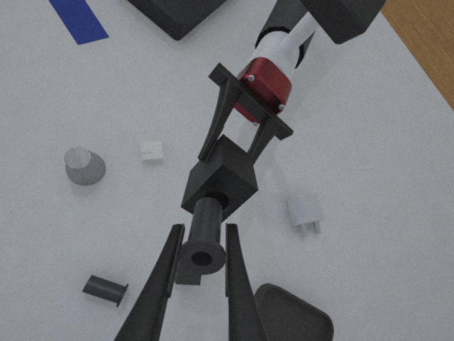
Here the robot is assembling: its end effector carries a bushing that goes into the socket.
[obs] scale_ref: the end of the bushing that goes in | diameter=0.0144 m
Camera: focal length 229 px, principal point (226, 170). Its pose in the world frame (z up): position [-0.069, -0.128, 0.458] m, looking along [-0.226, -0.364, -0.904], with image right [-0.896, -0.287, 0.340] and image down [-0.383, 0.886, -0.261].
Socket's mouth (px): (216, 202)
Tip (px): (208, 208)
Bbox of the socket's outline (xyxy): [203, 192, 228, 212]
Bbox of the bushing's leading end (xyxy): [195, 197, 221, 218]
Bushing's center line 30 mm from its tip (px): (202, 253)
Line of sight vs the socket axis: 38°
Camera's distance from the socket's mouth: 13.6 cm
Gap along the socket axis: 11.1 mm
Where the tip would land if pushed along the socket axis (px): (209, 195)
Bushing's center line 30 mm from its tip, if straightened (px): (203, 254)
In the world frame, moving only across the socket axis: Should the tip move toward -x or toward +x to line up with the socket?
-x
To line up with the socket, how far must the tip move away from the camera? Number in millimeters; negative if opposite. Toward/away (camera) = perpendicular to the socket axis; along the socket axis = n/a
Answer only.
+4.6
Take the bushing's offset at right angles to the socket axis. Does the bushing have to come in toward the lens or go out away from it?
out
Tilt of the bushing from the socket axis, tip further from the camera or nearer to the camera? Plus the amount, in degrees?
Further, 2°
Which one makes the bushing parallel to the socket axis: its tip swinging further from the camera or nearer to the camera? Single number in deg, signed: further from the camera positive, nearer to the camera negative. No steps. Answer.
-2
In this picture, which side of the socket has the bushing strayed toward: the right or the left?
It has strayed toward the left.
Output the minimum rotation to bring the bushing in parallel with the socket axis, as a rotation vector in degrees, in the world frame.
[-1, -1, 1]
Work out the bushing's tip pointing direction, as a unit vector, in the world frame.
[-0.03, -0.74, -0.67]
